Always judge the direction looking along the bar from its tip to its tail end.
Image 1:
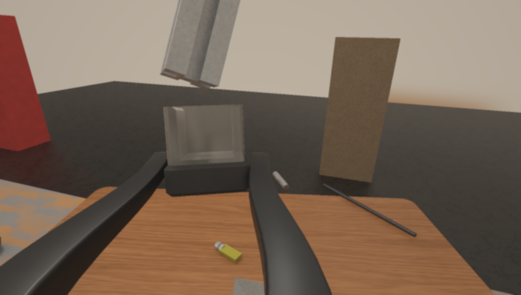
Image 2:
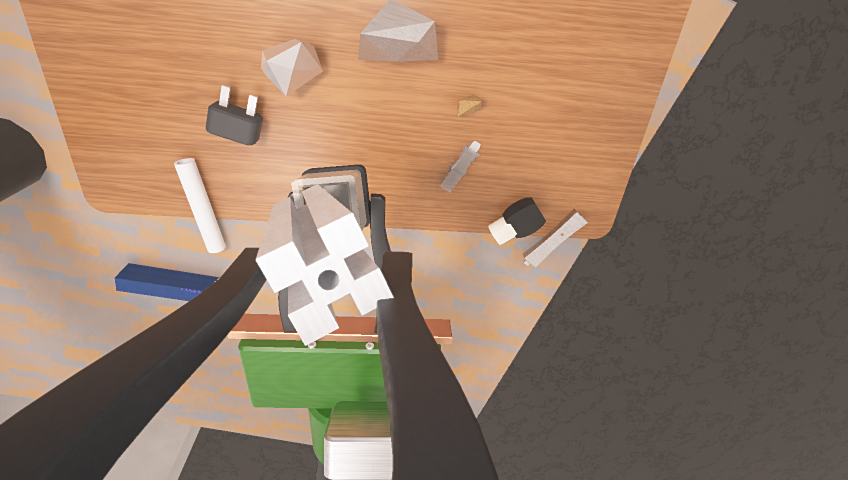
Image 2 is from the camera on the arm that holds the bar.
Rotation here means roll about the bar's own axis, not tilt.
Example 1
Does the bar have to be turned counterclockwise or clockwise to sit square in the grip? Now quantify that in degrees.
counterclockwise, 26°
